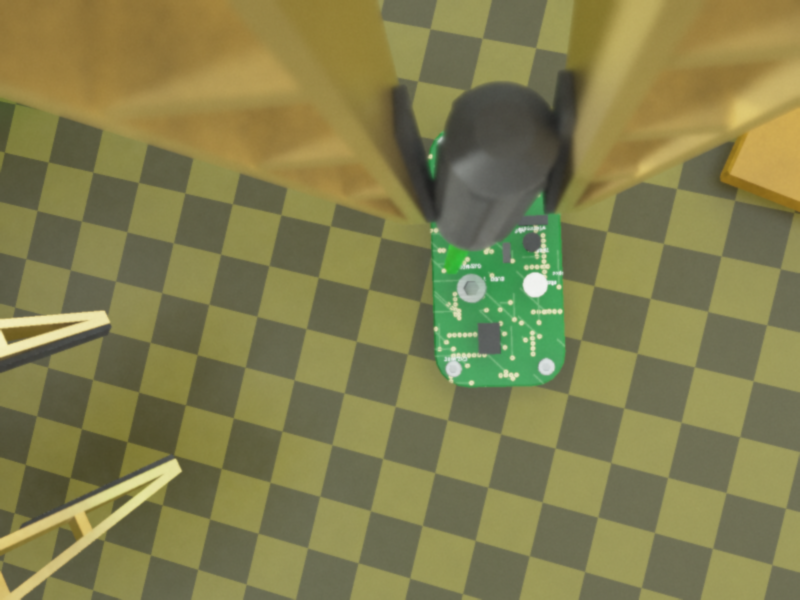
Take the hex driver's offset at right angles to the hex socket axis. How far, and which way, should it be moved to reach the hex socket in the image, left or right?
3.3 mm right
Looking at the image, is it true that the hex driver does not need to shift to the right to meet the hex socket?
No
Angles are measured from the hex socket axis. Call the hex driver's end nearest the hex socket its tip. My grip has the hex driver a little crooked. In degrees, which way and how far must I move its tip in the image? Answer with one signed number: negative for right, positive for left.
-8°
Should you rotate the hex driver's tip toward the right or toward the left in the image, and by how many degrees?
Toward the right, 8°
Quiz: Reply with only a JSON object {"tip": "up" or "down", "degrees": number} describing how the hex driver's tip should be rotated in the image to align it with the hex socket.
{"tip": "up", "degrees": 3}
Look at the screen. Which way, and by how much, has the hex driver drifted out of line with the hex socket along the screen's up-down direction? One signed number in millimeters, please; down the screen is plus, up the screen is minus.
-4.5 mm
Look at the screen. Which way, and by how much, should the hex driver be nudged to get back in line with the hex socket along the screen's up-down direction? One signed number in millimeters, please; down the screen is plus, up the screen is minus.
+4.5 mm
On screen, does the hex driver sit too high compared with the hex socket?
Yes
